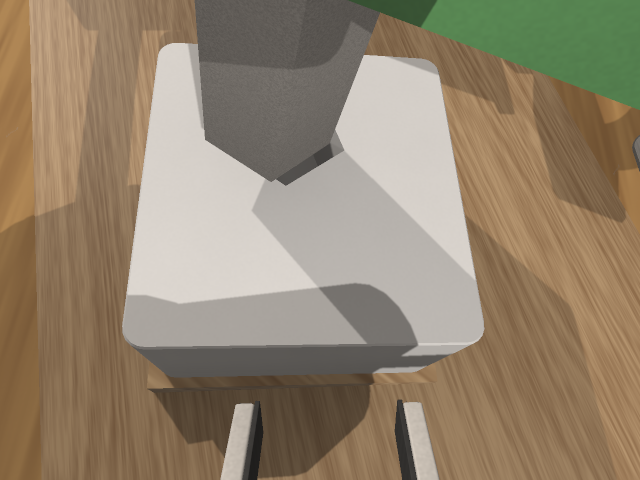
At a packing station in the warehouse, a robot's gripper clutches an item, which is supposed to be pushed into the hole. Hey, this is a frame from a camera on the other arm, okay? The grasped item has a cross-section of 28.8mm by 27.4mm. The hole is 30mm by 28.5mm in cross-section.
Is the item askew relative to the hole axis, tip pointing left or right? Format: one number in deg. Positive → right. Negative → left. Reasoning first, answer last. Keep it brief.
Tip at (268, 124)
30 mm back along its center line: (282, 27)
If it were straight, that would be at (271, 17)
The difference has a component of 11.4 px right
At about 5.73 px/mm, that's 11.4 / 5.73 = 2.0 mm
Its rear end leans asin(2.0 / 30) = 4° that way, so its tip points left
Answer: -4
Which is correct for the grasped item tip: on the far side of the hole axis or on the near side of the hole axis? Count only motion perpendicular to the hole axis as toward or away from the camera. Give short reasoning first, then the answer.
Tip at (268, 124), hole at (285, 132)
Gap along the axis ≈ 8.1 mm
Pushed straight in, it lands at (267, 144)
Its miss has a component of 13.8 px to the near side
Scale that way ≈ 3.28 px/mm
Offset = 13.8 / 3.28 = 4.2 mm
Answer: near side
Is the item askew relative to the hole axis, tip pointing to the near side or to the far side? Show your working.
Tip at (268, 124)
30 mm back along its center line: (282, 27)
If it were straight, that would be at (271, 17)
The difference has a component of 7.8 px to the near side
At about 4.13 px/mm, that's 7.8 / 4.13 = 1.9 mm
Its rear end leans asin(1.9 / 30) = 4° that way, so its tip points to the far side
Answer: far side
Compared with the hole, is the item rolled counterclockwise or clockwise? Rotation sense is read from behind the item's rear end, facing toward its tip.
counterclockwise
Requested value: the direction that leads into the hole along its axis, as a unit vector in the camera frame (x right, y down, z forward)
[-0.12, 0.40, 0.91]
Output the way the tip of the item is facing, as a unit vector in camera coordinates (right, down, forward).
[-0.19, 0.34, 0.92]
